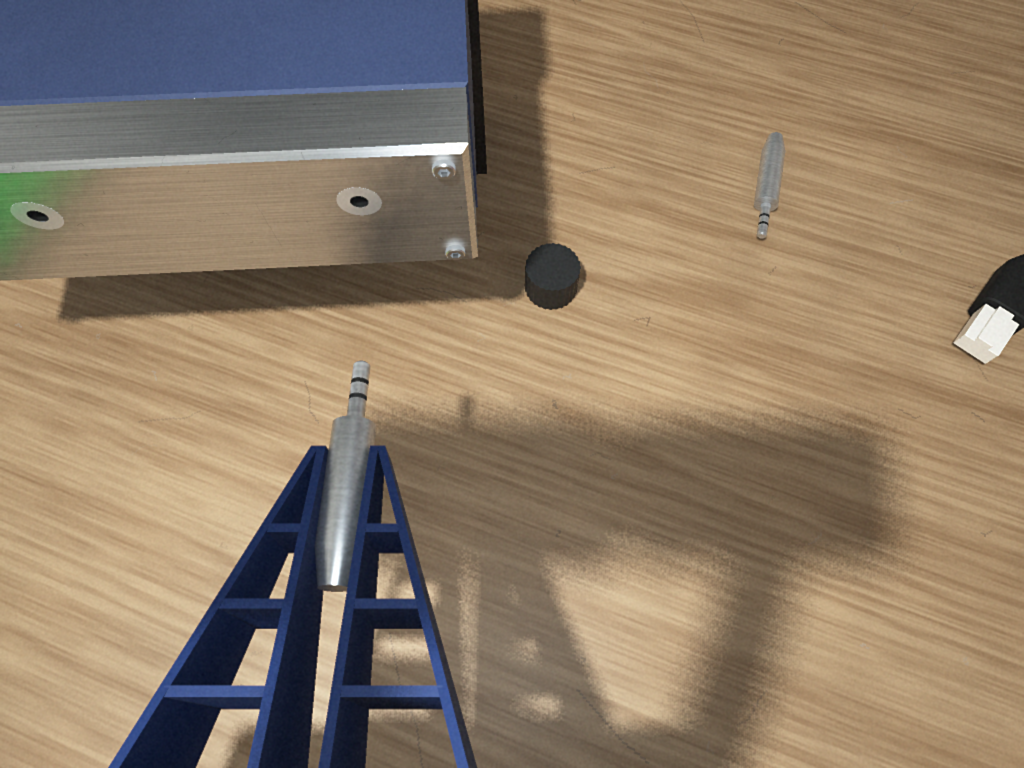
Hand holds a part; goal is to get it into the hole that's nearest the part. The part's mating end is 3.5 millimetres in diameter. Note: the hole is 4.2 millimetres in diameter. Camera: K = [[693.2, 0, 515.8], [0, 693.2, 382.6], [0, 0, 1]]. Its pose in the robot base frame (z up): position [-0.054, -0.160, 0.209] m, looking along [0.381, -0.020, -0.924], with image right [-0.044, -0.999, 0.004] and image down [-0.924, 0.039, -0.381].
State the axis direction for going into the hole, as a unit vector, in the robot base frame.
[1.00, 0.01, 0.00]
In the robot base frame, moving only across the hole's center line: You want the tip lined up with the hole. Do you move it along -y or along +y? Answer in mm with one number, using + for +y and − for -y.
1
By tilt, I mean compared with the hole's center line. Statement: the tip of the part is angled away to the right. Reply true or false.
true
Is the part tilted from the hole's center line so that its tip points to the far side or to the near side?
Far side
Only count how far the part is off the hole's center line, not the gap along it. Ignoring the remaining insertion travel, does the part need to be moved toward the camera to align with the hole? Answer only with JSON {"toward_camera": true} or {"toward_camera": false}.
{"toward_camera": true}
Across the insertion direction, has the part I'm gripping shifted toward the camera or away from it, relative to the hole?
It has shifted away from the camera.
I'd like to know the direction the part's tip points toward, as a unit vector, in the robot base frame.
[0.99, -0.04, -0.12]
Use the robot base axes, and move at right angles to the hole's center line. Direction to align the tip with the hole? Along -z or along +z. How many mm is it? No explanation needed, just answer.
+z, 2 mm
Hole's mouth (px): (359, 201)
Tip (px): (362, 363)
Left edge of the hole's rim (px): (349, 200)
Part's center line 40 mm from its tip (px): (337, 557)
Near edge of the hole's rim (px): (359, 195)
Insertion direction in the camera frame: [-0.06, -0.92, 0.38]
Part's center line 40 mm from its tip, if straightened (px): (356, 563)
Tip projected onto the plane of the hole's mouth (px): (366, 206)
